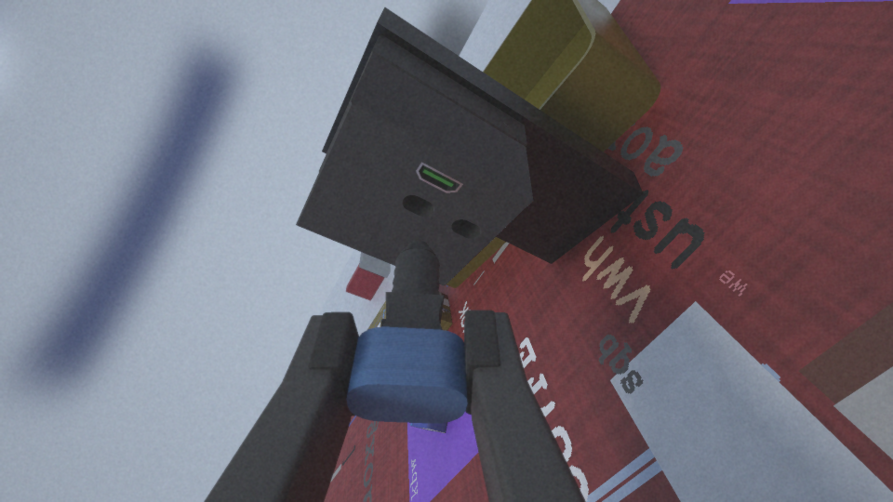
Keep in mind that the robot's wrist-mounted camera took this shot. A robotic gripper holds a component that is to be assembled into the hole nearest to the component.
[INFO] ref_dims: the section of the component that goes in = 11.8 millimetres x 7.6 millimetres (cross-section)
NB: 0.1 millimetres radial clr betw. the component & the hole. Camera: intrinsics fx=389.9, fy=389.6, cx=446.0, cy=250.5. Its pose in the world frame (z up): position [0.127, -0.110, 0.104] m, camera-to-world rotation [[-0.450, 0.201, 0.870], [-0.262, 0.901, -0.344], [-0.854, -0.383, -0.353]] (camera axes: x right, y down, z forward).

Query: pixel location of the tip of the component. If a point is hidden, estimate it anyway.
[419, 244]
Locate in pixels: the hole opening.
[418, 206]
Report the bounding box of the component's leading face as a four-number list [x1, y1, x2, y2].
[410, 240, 427, 249]
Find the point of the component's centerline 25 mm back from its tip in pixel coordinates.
[414, 302]
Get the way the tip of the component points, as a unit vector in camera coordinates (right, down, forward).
[0.00, -0.67, 0.74]
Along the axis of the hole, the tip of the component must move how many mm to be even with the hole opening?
15.9 mm
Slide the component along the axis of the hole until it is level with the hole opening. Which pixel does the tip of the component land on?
[423, 213]
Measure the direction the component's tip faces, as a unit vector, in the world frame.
[0.51, -0.86, 0.00]
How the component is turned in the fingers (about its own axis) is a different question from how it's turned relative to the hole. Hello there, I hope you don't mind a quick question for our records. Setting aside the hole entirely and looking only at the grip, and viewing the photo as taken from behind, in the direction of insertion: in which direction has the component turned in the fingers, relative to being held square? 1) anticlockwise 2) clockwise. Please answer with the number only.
2
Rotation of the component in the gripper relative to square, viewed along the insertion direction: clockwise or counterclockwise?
Clockwise
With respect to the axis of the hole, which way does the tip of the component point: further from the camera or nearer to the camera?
further
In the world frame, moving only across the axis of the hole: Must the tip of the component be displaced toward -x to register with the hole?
yes
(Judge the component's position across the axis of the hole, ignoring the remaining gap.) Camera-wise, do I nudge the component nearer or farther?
nearer
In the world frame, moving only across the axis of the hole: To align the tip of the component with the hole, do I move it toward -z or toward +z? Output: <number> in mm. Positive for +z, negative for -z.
3.2
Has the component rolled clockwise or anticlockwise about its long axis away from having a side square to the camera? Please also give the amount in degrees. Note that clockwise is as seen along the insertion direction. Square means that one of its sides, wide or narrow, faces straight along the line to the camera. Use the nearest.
1° anticlockwise
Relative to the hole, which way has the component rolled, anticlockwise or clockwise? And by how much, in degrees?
26° anticlockwise
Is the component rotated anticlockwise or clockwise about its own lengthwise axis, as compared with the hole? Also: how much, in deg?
26° anticlockwise
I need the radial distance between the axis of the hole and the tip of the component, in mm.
3.7
